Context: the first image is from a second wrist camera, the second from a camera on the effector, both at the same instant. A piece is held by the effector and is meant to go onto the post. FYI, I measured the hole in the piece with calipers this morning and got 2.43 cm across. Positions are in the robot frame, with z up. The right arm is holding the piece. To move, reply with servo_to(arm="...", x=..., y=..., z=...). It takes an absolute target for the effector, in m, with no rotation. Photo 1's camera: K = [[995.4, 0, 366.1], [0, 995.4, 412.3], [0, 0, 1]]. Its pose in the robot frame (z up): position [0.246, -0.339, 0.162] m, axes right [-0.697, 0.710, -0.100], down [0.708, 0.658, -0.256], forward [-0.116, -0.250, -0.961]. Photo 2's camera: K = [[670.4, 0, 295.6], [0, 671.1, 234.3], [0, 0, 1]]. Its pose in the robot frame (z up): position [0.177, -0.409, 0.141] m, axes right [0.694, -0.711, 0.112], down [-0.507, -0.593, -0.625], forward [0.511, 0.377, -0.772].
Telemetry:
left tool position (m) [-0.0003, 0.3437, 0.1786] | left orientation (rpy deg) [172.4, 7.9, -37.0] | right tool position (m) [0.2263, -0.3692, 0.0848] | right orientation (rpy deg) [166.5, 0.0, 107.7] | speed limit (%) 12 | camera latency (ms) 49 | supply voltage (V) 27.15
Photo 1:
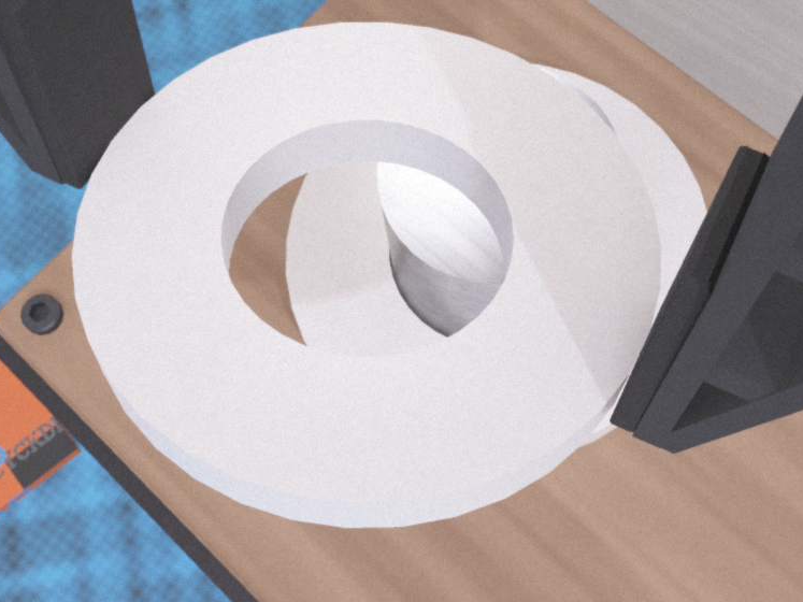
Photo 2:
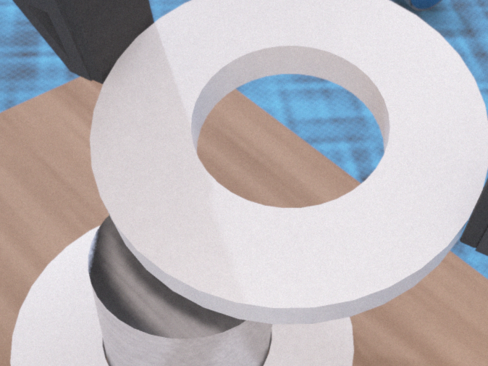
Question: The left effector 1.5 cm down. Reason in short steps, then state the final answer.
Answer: Now at [-0.0003, 0.3437, 0.1786]
Move by [0.0000, 0.0000, -0.0150]
x: -0.0003 + 0.0000 = -0.0003
y: 0.3437 + 0.0000 = 0.3437
z: 0.1786 - 0.0150 = 0.1636
=> servo_to(arm="left", x=-0.0003, y=0.3437, z=0.1636)
